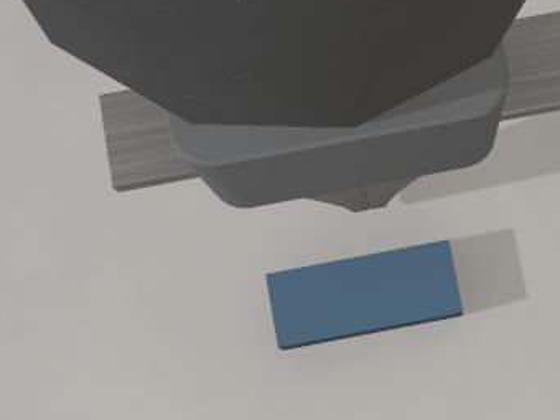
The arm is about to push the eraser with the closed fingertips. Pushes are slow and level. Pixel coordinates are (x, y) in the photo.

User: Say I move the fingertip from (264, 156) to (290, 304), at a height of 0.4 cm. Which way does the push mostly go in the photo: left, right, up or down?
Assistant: down

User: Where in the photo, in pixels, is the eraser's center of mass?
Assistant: (365, 295)

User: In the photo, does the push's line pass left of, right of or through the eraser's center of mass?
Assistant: Left of it

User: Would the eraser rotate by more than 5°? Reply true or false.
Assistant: true
